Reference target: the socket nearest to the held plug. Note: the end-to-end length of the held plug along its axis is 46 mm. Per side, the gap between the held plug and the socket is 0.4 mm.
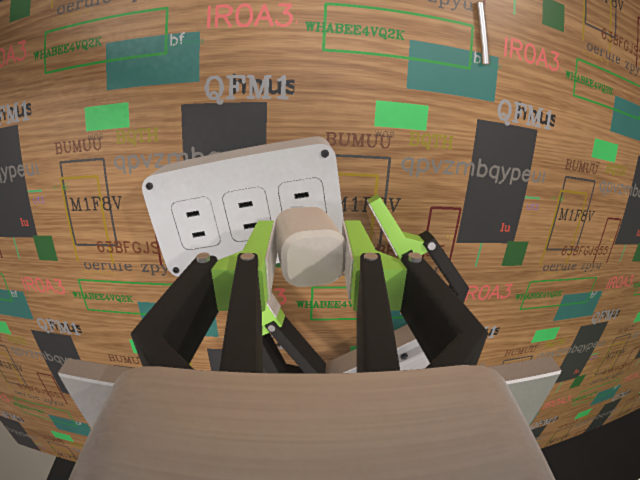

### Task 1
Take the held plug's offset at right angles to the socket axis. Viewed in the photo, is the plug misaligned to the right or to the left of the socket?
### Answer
Left

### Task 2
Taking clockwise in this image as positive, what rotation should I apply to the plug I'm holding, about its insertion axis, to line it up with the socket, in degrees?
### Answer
-8°

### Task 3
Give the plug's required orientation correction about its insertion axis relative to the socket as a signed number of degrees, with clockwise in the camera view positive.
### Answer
-8°

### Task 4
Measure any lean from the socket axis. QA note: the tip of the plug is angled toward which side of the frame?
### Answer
Left

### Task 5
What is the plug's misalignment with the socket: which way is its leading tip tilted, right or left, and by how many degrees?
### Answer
Left, 8 degrees
